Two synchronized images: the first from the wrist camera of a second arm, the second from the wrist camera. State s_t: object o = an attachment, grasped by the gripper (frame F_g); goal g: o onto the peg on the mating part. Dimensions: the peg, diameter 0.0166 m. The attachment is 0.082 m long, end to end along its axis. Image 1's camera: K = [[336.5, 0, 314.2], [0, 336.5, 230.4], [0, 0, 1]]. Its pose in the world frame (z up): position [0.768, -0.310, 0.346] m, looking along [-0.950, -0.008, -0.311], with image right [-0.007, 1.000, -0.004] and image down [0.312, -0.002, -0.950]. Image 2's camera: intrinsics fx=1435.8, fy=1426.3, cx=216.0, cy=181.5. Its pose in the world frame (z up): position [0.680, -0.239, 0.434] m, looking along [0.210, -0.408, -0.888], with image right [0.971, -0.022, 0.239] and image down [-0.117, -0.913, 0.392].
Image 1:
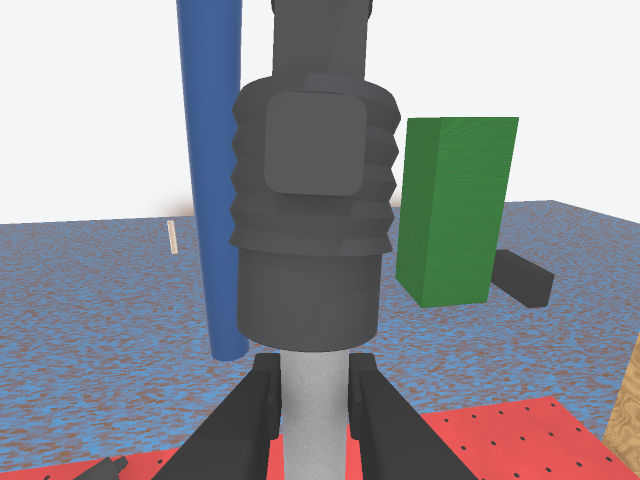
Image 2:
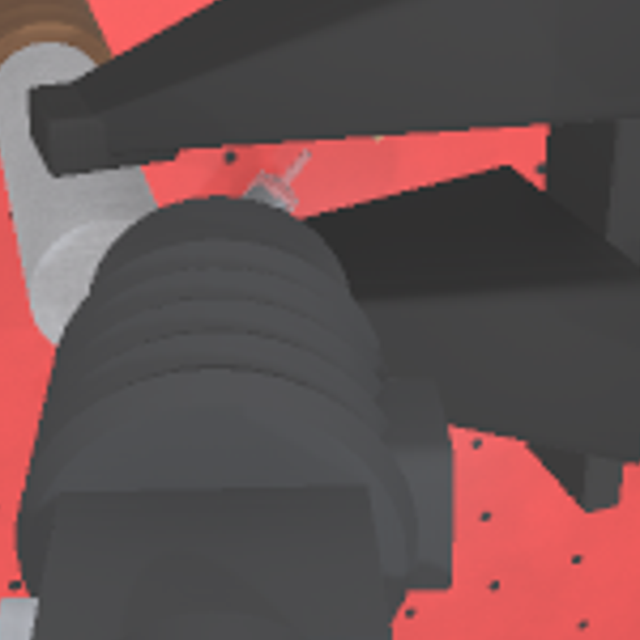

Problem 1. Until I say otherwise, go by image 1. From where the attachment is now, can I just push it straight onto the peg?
Not yet. Swing the attachment's tail end 3° left and 12° towards the camera, pivoting on its leading end. Move the attachment 1.6 mm right and 10.7 mm away from the camera. Then guide it straight on.
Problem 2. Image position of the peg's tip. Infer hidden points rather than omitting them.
[314, 320]
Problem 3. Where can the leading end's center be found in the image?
[307, 323]
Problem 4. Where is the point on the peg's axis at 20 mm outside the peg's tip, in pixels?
[314, 238]
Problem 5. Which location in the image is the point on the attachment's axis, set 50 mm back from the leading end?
[319, 64]
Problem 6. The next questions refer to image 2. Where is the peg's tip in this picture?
[108, 291]
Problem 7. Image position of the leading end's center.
[219, 316]
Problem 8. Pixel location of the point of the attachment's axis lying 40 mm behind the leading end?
[216, 547]
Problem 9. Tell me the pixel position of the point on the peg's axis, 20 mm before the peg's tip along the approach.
[138, 389]
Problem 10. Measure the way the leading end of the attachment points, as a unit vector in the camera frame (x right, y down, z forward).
[0.01, -0.36, 0.93]
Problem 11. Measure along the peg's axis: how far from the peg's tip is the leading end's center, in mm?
5.8 mm
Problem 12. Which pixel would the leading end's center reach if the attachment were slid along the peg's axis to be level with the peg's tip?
[208, 291]
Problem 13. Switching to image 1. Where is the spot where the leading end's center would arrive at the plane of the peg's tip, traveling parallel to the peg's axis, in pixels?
[307, 348]
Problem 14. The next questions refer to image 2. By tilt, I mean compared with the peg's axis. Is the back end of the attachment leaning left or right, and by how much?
Left, 11°
